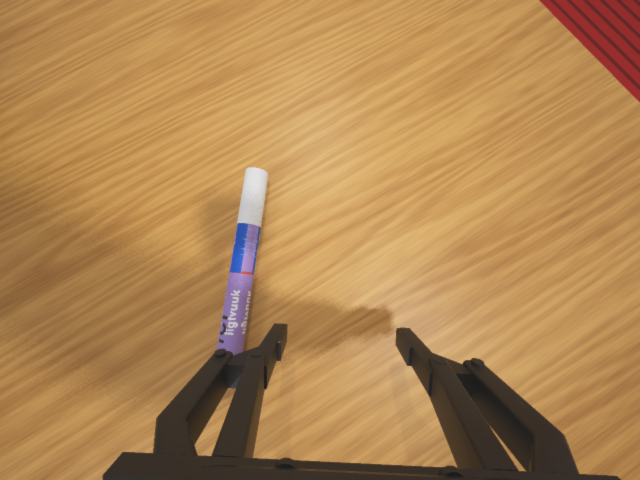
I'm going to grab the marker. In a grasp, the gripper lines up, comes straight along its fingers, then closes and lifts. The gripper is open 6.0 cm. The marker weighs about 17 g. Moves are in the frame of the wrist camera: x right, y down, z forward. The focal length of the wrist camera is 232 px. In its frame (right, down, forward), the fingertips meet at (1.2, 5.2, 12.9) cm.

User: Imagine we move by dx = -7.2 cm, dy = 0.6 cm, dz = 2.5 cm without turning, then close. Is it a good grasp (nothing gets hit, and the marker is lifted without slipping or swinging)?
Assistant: Yes.

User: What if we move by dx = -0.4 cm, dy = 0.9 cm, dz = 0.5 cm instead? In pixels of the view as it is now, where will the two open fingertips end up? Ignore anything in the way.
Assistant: (282, 345) and (386, 349)
